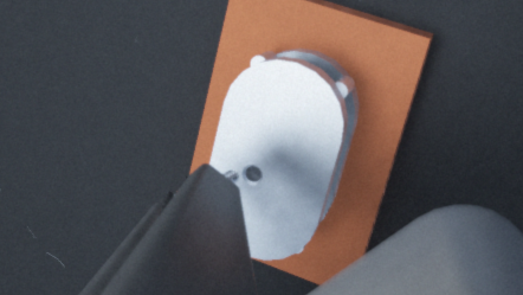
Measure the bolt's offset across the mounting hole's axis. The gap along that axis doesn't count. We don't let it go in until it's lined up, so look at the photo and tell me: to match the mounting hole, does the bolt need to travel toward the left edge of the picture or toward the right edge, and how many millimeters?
Toward the right edge, 2.2 mm

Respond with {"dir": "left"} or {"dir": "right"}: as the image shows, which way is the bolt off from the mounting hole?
{"dir": "left"}

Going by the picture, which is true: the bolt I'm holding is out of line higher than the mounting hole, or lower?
higher
